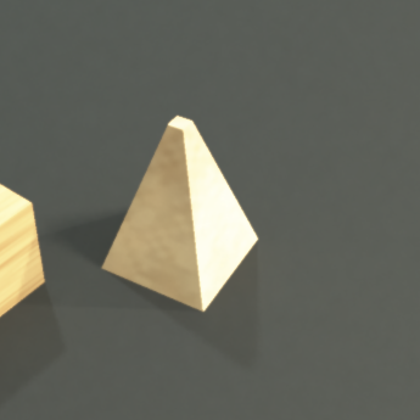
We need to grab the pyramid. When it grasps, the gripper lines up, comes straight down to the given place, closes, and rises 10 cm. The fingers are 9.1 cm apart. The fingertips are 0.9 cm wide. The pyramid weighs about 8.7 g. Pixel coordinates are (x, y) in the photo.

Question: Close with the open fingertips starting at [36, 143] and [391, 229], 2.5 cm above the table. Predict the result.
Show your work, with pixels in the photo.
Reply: Way in: clear.
The fingers overlap it by 1.6 cm from their tips.
Width at the pads: 1.5 cm
Once gripped, the pads press on it about 20° from head-on.
Weight: about 8.7 g
Center of mass: [180, 219], 0.0 cm horizontally from the middle of where it's gripped
The pads can hold that.
Answer: It's held firmly, and lifts cleanly.
